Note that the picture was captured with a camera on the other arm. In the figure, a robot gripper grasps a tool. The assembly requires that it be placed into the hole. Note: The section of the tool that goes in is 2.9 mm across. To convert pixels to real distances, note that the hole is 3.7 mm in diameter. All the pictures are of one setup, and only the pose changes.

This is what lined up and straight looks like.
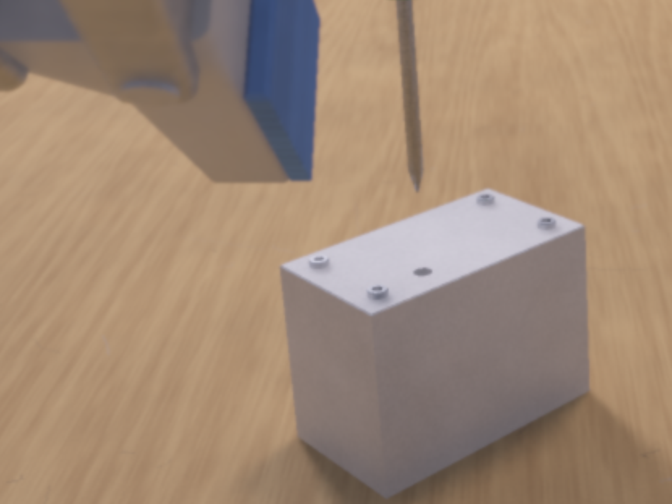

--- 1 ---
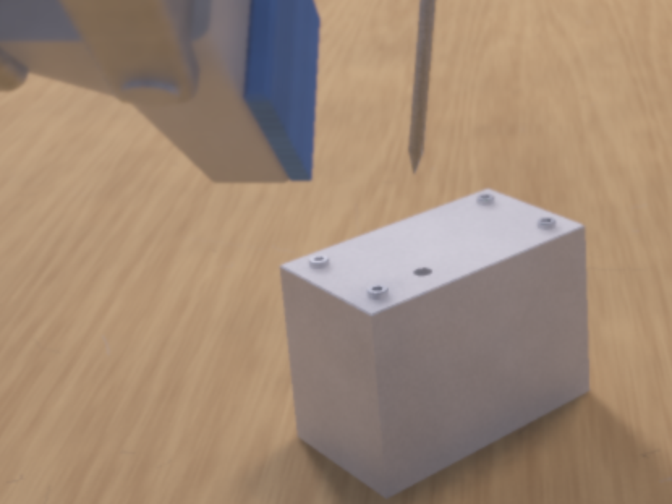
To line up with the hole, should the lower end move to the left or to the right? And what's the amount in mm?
Right, 0.4 mm
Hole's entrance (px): (422, 271)
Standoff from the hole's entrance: 17.9 mm
